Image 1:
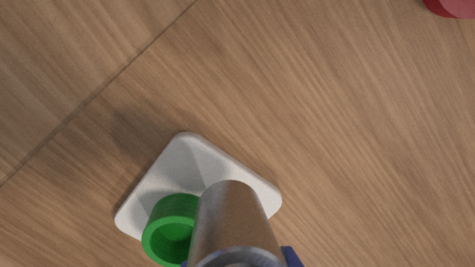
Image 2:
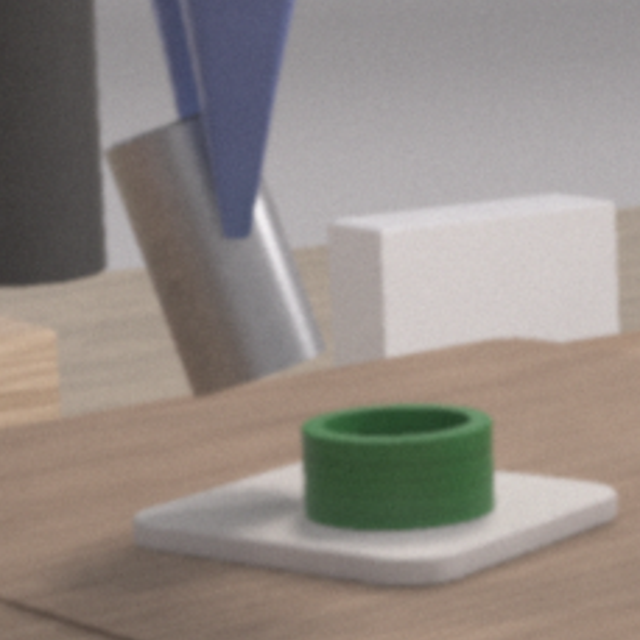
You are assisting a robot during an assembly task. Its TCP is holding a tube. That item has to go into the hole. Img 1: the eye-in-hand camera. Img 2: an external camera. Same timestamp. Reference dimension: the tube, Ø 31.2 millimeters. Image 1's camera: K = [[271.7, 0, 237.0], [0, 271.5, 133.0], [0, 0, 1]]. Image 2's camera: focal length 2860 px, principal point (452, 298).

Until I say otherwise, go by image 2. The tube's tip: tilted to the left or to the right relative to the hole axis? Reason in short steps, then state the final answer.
Tip at (260, 372)
50 mm back along its center line: (182, 159)
If it were straight, that would be at (248, 147)
The difference has a component of 67.9 px to the left
At about 4.61 px/mm, that's 67.9 / 4.61 = 14.7 mm
Its tail end leans asin(14.7 / 50) = 17° that way, so its tip points to the right
=> right

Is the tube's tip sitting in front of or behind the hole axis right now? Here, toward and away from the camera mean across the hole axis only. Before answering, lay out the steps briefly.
Image 2: tip at (260, 372), hole at (396, 421)
Image 1: tip at (229, 211), hole at (178, 244)
Let g be the gap along the axis, d the offset away from image 2's camera, and s the offset to the right in image 2
s ≈ -28.7 mm
In image 2 it looks 12.1 mm out along the axis: 0.98 g + 0.2 d = 12.1
In image 1 it looks 19.7 mm across the axis (right is positive): 0.96 d + 0.28 s = 19.7
Solving: g = 6.5 mm, d = 28.9 mm
=> behind

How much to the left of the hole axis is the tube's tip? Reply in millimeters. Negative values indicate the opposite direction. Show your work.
Tip at (260, 372), hole at (396, 421)
Gap along the axis ≈ 6.7 mm
Pushed straight in, it lands at (261, 402)
Its miss has a component of 133.4 px to the left
Scale that way ≈ 4.65 px/mm
Offset = 133.4 / 4.65 = 28.7 mm
=> 28.7

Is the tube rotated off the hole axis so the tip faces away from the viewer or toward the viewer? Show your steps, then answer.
If it were straight, the tube would be seen about 80° from end-on
It's seen about 85° from end-on
Its tail end leans 85 - 80 = 5° away from the viewer, so its tip points toward the viewer
=> toward

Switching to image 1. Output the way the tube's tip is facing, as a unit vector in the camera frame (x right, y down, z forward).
[-0.08, -0.14, 0.99]

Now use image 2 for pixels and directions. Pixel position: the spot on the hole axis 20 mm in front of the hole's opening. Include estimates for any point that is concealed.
(392, 328)

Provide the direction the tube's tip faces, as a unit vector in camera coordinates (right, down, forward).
[0.34, 0.94, 0.08]

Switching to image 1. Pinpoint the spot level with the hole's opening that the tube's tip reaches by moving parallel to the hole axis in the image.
(229, 201)
